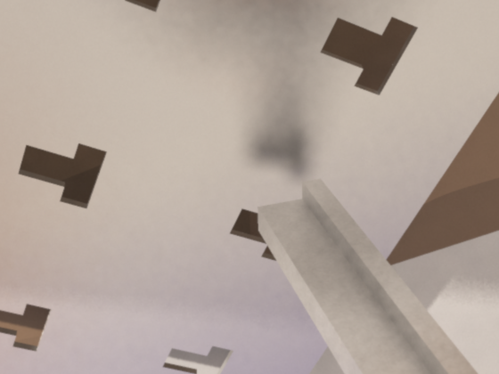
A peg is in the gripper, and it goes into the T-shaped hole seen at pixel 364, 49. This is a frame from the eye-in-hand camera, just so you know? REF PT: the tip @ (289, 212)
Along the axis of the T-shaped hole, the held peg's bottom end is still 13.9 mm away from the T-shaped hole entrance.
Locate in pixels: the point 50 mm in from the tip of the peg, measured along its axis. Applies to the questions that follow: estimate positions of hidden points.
(369, 330)
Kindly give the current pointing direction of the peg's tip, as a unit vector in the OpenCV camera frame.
[-0.32, -0.54, 0.78]
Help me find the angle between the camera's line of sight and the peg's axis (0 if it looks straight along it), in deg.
36 degrees
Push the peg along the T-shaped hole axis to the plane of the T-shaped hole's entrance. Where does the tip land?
(283, 182)
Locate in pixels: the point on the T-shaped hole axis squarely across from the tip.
(375, 76)
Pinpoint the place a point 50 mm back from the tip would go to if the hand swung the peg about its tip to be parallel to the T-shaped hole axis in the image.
(317, 356)
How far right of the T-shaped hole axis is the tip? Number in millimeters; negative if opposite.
-29
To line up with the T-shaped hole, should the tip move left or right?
Right
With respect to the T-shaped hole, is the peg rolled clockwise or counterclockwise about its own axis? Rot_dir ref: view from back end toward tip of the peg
Counterclockwise
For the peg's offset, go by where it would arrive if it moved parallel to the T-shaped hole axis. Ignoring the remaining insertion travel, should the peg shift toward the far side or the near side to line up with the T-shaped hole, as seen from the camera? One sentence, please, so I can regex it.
It should shift toward the near side.
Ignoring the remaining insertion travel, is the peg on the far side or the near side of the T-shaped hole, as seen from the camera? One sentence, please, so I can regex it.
It is on the far side.
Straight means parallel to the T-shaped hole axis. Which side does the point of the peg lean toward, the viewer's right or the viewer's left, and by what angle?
The viewer's left, 14°
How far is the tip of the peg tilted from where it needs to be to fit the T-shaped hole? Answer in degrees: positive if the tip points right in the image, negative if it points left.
-14°
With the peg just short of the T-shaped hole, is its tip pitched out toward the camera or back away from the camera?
Back away from the camera
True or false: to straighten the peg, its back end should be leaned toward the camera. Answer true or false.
false
